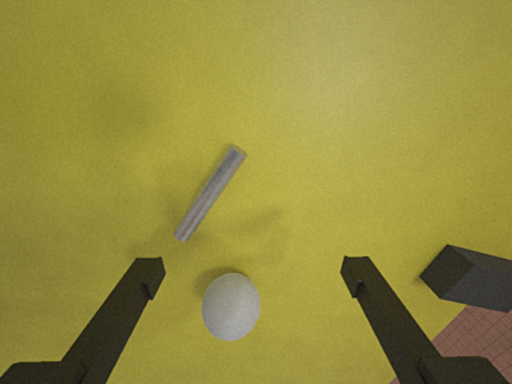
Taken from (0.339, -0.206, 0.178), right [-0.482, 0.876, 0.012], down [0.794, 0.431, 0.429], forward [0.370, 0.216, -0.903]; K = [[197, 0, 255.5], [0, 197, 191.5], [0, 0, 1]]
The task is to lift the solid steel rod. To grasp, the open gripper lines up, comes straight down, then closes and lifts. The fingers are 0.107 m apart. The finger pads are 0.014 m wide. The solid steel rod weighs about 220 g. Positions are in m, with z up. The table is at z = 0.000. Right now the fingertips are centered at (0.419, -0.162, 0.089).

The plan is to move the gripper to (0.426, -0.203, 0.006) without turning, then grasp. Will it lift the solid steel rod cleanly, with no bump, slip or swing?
Yes.

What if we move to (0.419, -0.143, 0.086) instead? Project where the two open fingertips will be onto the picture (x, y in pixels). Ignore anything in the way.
(196, 273) and (363, 272)

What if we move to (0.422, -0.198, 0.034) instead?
(148, 201) and (278, 200)
